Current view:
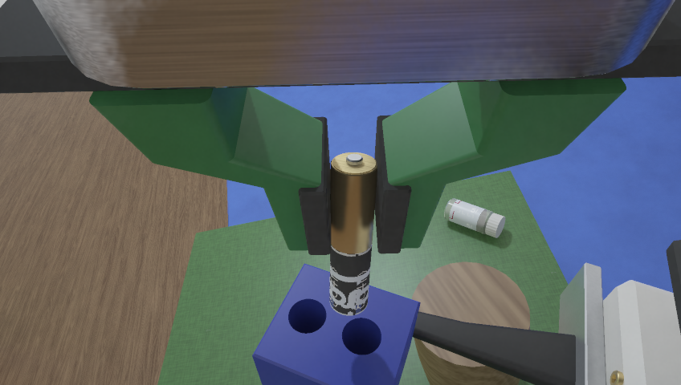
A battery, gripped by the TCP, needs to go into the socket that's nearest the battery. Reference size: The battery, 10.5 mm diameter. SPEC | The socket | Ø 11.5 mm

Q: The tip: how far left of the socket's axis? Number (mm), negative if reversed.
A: 4
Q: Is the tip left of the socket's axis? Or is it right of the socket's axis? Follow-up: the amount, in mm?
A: Left, 4 mm
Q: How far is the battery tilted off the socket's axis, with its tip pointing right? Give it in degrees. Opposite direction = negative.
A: -1
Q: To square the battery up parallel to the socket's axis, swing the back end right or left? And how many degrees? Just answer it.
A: Left, 1 degree
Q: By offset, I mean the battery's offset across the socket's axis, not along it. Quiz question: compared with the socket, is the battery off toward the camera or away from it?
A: Away from it
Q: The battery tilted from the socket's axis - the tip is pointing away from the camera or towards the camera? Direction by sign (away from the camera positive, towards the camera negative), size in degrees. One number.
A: -11
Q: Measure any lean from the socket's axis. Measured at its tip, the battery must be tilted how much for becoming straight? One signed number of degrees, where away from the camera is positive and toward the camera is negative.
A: +11°
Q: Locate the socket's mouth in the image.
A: [361, 335]
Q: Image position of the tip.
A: [348, 301]
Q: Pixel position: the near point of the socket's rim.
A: [361, 355]
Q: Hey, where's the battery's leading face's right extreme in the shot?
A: [366, 302]
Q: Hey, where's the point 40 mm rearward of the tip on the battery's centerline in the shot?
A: [353, 177]
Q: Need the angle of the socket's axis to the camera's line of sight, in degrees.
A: 27 degrees
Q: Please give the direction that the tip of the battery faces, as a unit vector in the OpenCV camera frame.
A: [-0.02, 0.84, 0.55]
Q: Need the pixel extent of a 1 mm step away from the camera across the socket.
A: 3.2
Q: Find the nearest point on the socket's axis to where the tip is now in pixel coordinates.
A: [363, 314]
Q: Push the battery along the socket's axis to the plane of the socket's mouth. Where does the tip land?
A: [348, 323]
